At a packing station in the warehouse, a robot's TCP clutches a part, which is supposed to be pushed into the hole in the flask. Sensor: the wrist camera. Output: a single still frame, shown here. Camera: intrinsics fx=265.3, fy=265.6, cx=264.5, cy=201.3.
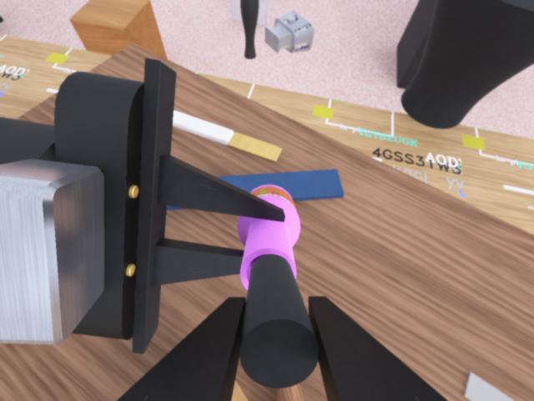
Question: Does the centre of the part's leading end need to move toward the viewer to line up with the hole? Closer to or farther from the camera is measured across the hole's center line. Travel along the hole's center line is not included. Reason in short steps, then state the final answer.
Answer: Tip at x=271, y=273, hole at x=268, y=274
Gap along the axis ≈ 5.0 mm
Pushed straight in, it lands at x=271, y=266
Its miss has a component of 7.8 px toward the viewer
Scale that way ≈ 2.57 px/mm
Offset = 7.8 / 2.57 = 3.0 mm
Final answer: no
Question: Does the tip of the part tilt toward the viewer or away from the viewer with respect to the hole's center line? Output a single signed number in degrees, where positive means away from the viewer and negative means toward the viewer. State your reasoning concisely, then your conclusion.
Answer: If it were straight, the part would be seen about 30° from end-on
It's seen about 27° from end-on
Its tail end leans 30 - 27 = 3° toward the viewer, so its tip points away from the viewer
Final answer: +3
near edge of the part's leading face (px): x=271, y=254
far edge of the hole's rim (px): x=268, y=293
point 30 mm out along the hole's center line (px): x=267, y=338
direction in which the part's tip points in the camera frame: [-0.02, -0.20, 0.98]
